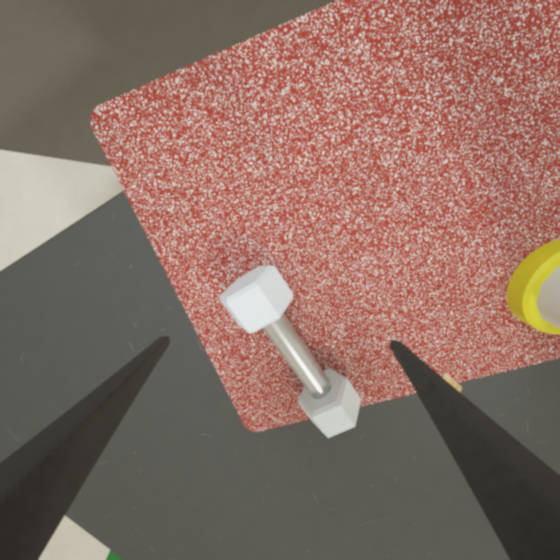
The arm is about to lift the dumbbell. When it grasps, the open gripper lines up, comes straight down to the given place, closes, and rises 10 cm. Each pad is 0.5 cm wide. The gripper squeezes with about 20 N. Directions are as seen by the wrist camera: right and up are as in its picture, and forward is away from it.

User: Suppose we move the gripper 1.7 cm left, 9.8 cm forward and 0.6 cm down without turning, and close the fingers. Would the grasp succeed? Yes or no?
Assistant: No

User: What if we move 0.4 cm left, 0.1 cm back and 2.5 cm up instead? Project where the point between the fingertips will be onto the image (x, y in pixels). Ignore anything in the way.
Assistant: (270, 290)

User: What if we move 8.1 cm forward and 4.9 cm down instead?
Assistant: (279, 377)
